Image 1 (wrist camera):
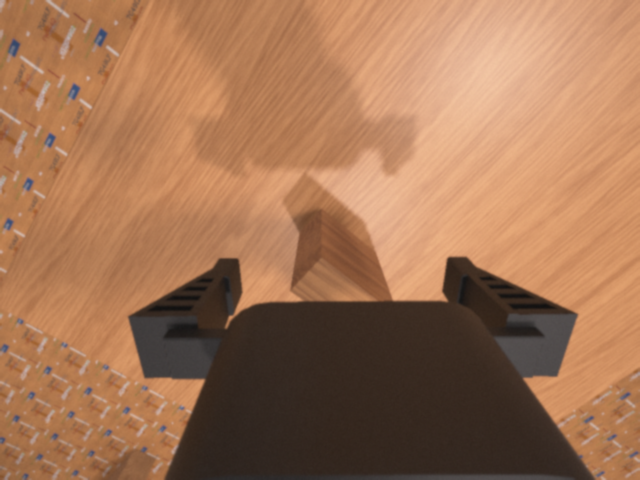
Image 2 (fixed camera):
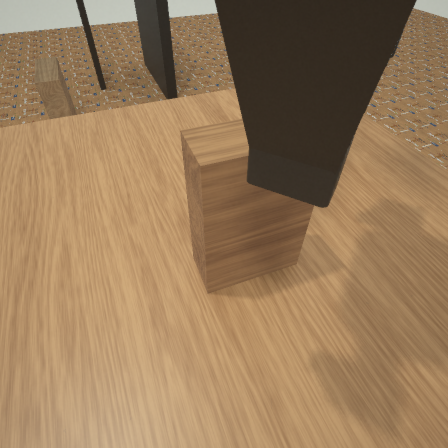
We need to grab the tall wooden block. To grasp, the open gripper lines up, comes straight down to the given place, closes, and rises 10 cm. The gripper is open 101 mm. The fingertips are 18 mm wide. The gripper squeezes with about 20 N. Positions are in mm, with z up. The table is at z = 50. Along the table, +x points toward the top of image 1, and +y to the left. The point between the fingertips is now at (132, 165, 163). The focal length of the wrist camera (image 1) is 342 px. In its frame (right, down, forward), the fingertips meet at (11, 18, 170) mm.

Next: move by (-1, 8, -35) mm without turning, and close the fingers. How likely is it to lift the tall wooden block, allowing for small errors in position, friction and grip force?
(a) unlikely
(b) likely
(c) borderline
a

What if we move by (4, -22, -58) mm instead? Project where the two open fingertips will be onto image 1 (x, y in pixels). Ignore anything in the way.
(294, 227) and (449, 226)

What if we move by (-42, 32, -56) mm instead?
(218, 289) and (362, 288)

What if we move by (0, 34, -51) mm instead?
(205, 237) and (363, 236)

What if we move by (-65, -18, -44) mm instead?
(290, 328) and (436, 327)

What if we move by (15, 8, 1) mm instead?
(221, 249) and (432, 247)

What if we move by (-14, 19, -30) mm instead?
(222, 272) and (392, 271)

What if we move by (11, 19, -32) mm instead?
(218, 232) and (394, 230)

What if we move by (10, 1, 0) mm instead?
(238, 258) and (445, 256)
